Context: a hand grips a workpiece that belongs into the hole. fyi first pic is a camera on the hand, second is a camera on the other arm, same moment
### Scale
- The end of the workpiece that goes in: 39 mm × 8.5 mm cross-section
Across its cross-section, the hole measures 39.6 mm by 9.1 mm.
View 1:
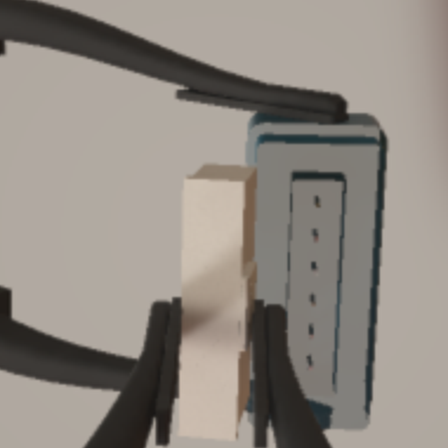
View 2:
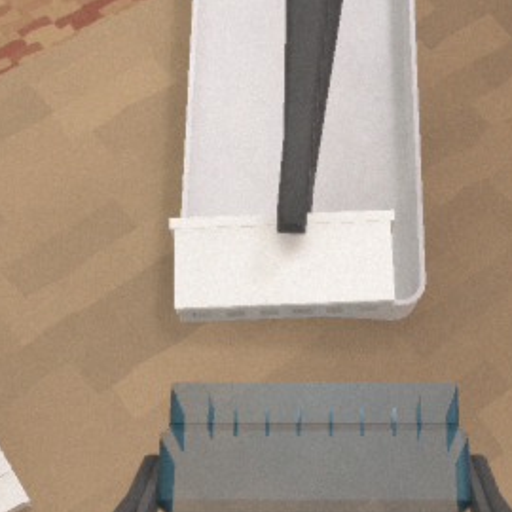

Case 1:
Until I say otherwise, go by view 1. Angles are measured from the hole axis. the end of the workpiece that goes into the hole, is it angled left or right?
right
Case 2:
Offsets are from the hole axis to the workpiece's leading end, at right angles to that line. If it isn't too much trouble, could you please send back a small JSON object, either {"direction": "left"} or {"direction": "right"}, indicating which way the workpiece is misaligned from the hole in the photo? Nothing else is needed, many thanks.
{"direction": "left"}
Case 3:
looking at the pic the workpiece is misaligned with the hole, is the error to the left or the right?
to the left
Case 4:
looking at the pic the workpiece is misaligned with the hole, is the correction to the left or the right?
to the right
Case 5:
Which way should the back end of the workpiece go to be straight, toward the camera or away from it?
Away from the camera, by 3°.
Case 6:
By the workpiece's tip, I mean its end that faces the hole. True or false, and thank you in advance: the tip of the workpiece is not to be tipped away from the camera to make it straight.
True
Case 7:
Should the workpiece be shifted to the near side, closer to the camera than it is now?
No
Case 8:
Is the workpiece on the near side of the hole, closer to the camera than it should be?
Yes
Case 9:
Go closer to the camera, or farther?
Farther.
